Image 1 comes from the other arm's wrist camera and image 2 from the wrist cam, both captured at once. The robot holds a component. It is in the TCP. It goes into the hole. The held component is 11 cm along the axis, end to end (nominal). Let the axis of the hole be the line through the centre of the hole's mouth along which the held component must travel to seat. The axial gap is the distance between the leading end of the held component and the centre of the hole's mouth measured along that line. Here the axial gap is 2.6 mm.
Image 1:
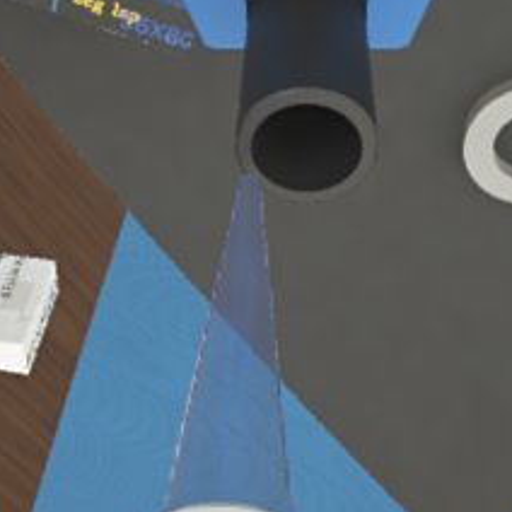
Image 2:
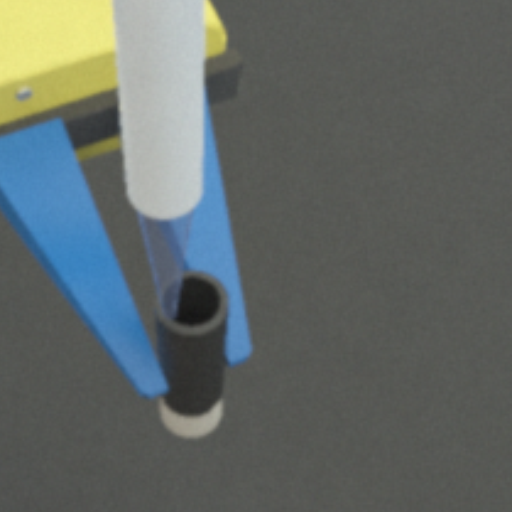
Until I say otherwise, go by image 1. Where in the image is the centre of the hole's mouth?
[306, 149]

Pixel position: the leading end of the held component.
[250, 180]

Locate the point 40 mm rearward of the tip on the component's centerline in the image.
[232, 457]

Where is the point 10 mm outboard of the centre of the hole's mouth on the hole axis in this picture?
[306, 203]

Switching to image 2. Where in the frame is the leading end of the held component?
[169, 315]

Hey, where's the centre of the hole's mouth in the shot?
[191, 301]

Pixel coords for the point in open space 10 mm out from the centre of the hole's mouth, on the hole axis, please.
[191, 279]

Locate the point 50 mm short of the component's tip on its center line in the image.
[164, 186]

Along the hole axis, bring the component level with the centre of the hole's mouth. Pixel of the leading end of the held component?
[169, 320]

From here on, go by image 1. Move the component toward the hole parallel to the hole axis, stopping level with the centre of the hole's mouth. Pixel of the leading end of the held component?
[251, 166]

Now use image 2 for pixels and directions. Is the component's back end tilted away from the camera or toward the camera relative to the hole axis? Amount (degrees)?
0°

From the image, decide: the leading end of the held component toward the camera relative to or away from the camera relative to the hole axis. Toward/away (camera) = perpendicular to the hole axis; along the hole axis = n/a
toward

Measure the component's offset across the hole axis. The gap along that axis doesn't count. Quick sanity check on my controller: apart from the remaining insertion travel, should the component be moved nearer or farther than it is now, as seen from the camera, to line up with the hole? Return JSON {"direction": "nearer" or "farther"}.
{"direction": "farther"}

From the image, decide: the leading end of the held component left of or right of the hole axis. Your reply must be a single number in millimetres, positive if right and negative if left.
-5.2

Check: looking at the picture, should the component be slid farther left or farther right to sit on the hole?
Farther right
